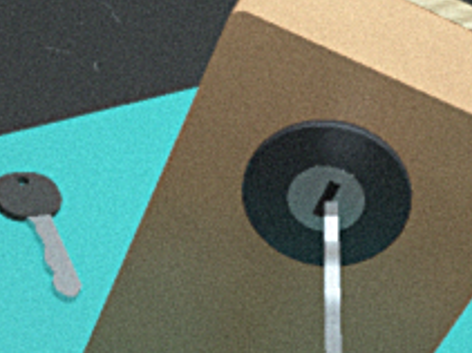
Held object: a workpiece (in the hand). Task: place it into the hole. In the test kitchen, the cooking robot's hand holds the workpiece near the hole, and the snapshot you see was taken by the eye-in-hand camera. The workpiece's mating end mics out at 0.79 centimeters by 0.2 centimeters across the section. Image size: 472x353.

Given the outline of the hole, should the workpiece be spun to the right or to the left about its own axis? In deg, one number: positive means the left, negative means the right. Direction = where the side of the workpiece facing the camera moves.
-25
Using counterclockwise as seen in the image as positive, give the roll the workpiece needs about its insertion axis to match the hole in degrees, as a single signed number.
-25
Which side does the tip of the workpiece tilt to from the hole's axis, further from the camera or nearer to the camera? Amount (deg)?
7° nearer
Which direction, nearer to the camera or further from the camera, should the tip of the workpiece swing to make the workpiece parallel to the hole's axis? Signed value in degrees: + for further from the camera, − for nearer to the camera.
7
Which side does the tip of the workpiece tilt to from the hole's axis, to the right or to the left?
left
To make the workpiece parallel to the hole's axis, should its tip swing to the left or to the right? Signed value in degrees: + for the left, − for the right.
-6
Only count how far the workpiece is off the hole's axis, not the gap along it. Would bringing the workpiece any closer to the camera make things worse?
Yes
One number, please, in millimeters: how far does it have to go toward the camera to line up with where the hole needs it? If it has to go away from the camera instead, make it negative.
-3.7 mm
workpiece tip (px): [331, 207]
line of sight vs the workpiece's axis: 42°
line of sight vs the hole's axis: 35°
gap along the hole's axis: 7.4 mm
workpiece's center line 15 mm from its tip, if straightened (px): [323, 264]
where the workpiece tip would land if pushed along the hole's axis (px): [334, 183]
